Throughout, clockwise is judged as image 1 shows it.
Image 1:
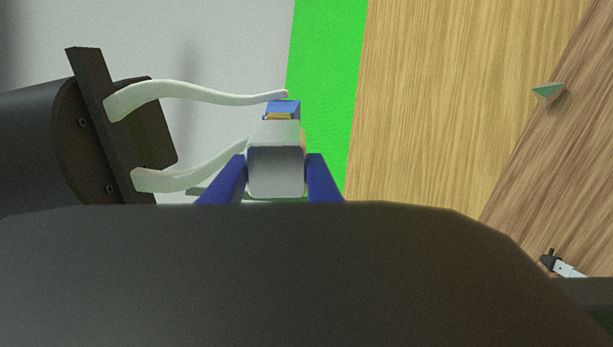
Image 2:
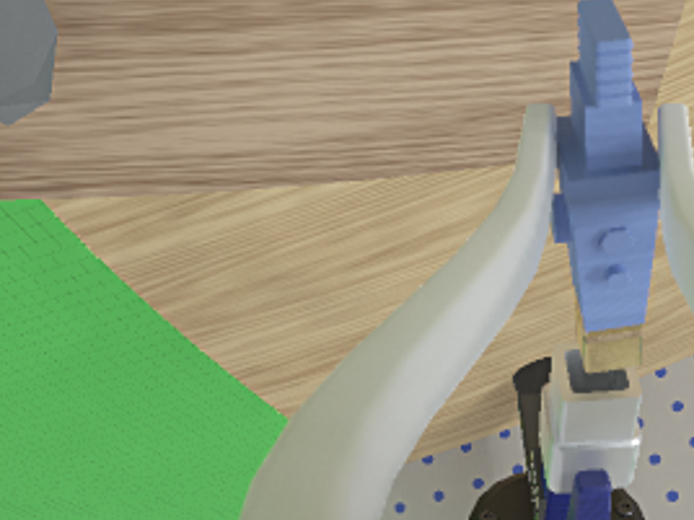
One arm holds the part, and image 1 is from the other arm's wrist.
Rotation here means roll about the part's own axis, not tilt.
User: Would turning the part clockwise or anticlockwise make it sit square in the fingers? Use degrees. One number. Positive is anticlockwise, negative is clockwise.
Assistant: +12
